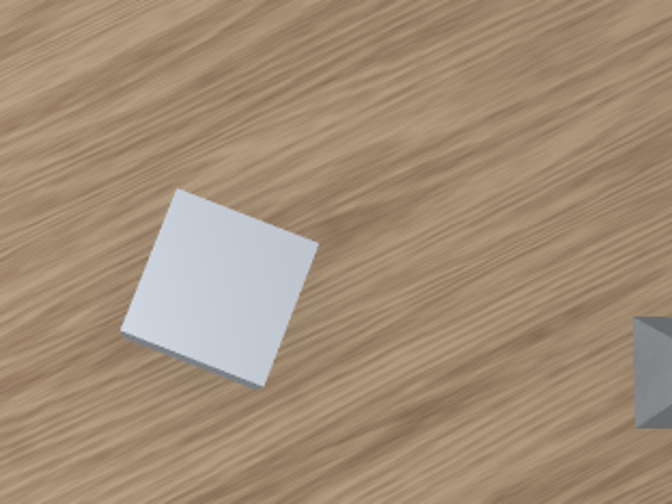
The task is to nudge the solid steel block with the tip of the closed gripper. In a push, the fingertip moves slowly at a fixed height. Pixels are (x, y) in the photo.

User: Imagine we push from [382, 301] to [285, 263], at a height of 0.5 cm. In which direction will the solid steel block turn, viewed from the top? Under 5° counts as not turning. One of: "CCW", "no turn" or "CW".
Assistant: CCW

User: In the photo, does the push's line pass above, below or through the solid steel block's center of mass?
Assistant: Above it

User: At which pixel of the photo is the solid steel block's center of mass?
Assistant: [217, 292]

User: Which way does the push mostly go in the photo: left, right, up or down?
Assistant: left
